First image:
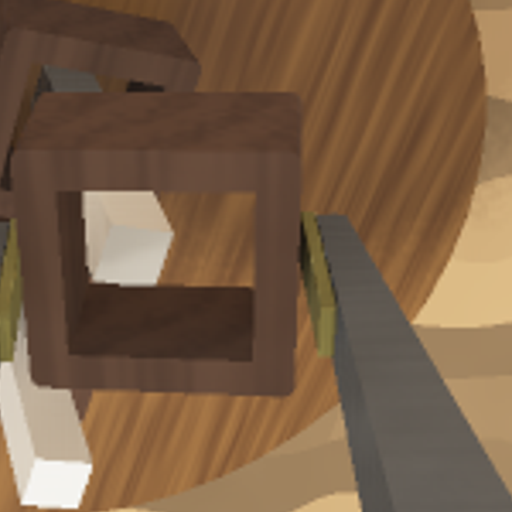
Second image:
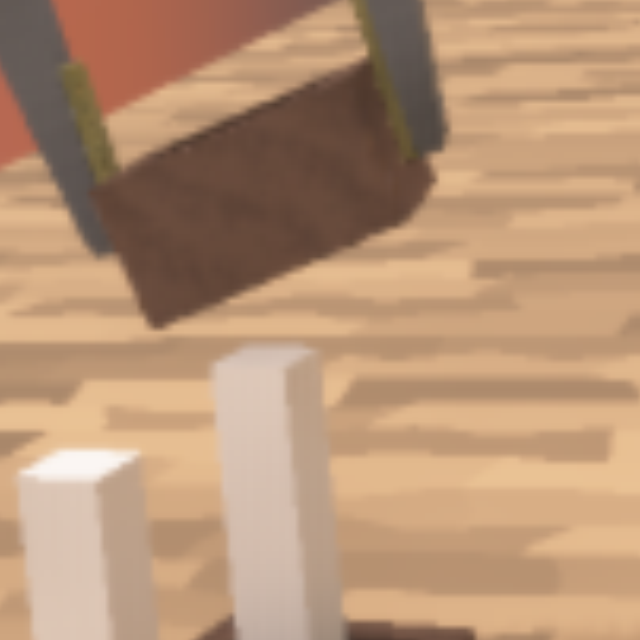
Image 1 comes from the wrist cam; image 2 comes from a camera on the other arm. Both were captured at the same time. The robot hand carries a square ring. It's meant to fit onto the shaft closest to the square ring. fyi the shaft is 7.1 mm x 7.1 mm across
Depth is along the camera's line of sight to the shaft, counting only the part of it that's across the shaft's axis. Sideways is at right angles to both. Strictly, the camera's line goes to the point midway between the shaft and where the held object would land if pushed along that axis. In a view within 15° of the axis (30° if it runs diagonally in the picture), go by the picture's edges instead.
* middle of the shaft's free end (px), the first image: (133, 257)
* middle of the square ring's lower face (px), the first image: (170, 209)
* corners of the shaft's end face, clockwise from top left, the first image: (111, 224), (173, 233), (154, 288), (93, 280)
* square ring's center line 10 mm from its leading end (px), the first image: (160, 259)
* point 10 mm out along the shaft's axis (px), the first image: (156, 308)
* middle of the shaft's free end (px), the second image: (265, 356)
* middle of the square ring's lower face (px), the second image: (300, 254)
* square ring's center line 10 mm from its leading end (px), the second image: (254, 153)
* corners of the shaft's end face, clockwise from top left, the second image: (210, 366), (248, 345), (319, 347), (283, 368)
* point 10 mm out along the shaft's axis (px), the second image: (254, 244)
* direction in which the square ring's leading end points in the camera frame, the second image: [0.41, 0.91, 0.03]
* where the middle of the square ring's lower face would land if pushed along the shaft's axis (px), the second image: (306, 328)
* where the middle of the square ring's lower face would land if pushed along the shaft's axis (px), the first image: (153, 177)
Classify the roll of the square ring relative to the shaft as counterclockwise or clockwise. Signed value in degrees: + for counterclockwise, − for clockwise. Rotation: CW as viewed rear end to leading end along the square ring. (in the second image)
19
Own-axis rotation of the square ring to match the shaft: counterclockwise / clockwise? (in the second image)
clockwise
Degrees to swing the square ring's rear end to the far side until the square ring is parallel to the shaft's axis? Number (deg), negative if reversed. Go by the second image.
-7
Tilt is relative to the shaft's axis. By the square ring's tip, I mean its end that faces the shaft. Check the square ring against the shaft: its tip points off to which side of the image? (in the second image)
Right
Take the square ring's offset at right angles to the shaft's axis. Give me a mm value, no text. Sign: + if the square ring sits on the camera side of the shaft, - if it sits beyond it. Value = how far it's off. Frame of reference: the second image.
-8.8
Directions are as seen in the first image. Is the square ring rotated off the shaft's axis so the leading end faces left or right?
right
